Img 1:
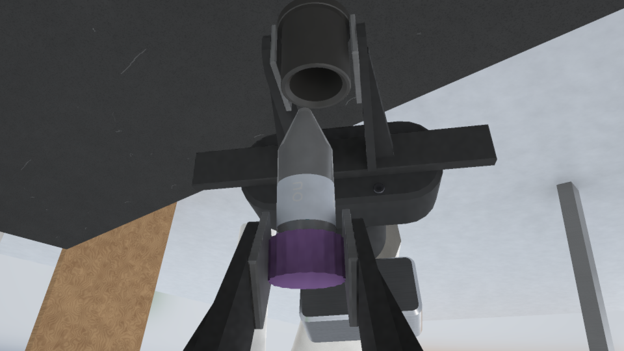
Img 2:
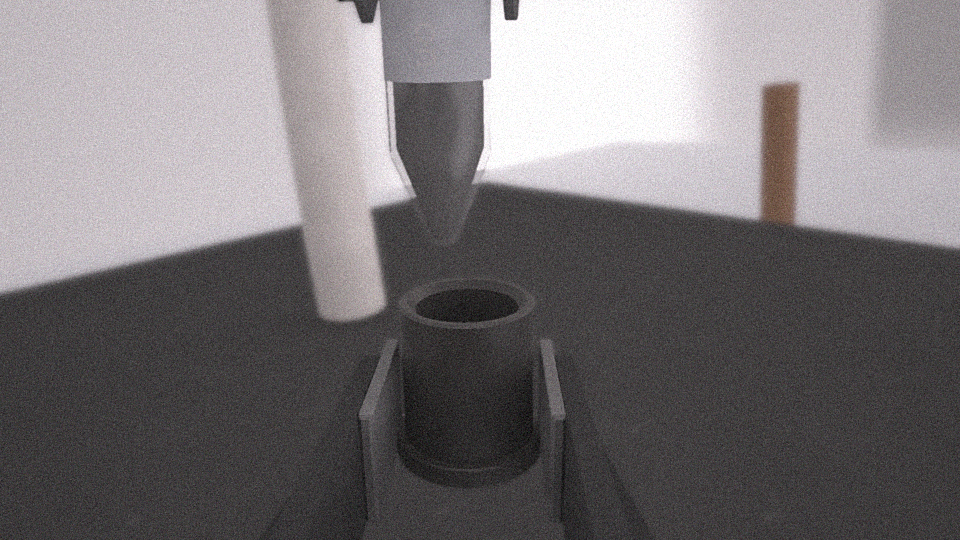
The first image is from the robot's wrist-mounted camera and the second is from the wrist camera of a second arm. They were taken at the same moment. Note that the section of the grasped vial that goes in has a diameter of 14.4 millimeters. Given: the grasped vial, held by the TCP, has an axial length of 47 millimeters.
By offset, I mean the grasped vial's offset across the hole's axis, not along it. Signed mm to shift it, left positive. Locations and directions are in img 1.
-3.4 mm
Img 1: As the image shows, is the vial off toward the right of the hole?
No
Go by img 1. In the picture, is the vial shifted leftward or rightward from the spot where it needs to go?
It's shifted leftward.
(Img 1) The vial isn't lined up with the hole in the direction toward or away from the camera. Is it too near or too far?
Too near
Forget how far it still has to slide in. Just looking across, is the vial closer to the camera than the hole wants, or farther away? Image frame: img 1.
closer
